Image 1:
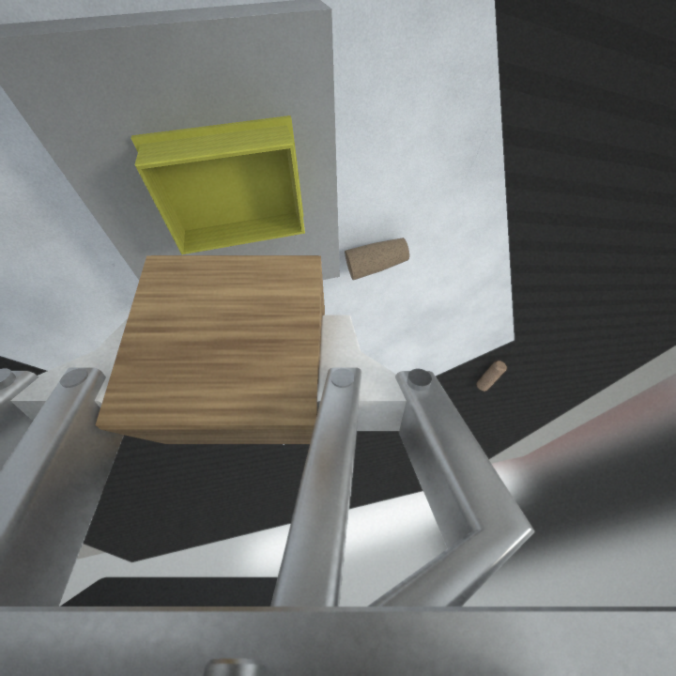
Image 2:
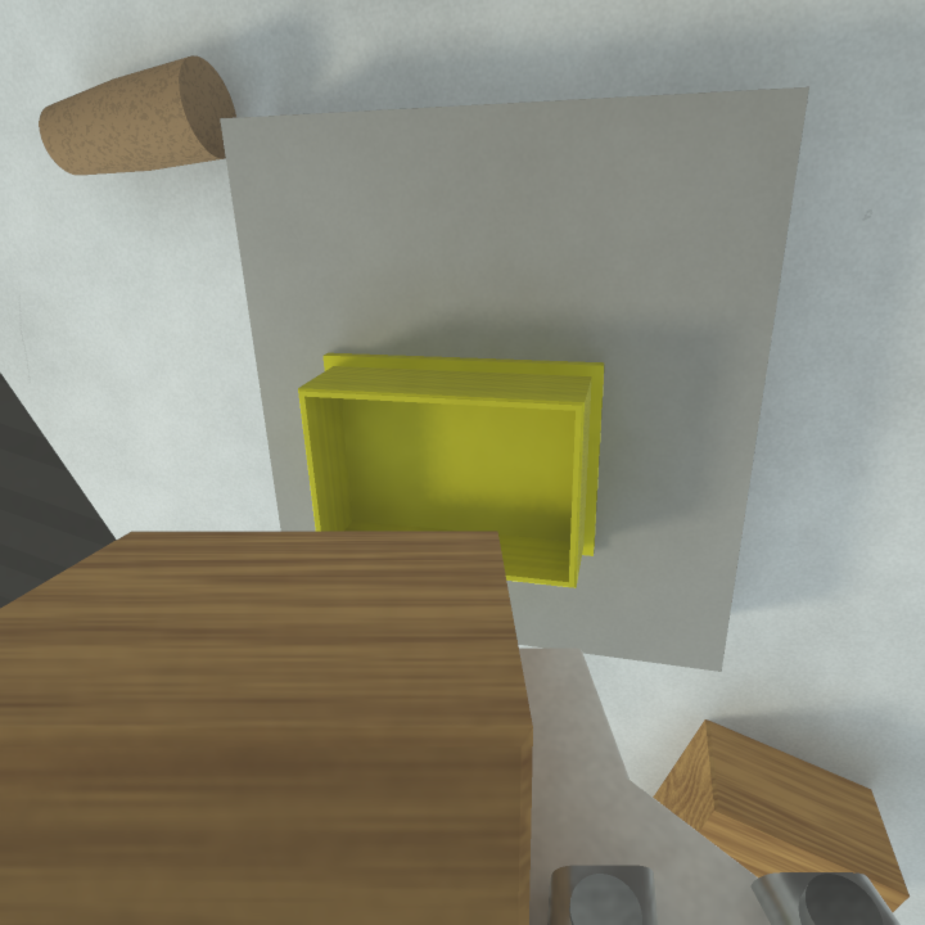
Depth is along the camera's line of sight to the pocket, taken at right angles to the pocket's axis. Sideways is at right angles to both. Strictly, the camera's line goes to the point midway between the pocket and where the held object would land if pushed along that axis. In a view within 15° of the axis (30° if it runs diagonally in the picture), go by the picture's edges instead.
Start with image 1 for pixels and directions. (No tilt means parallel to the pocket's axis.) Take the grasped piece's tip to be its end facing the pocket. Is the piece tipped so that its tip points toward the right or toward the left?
Its tip points toward the right.
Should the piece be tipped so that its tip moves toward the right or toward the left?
Its tip should move toward the left.
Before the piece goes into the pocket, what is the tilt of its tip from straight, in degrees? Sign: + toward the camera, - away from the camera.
+15°
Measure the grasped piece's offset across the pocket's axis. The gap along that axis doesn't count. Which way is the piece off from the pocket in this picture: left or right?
right
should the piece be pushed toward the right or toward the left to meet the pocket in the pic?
toward the left
